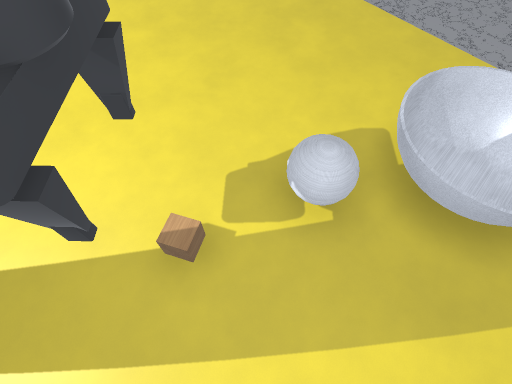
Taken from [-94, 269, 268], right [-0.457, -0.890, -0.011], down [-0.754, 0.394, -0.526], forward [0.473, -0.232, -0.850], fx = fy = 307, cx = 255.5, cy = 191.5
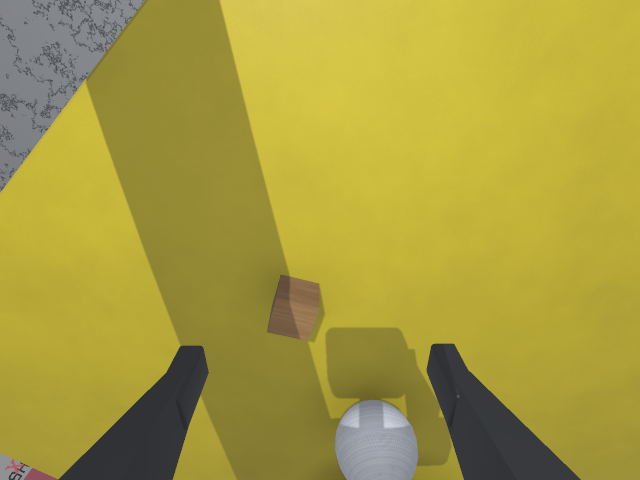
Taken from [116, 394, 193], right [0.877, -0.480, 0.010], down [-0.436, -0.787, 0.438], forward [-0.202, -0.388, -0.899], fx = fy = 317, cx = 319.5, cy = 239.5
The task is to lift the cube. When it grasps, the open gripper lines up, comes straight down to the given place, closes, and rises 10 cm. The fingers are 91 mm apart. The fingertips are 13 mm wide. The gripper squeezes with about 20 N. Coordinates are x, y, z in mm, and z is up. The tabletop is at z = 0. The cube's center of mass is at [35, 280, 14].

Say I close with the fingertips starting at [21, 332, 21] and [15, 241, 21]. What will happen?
It slips out as the fingers close.
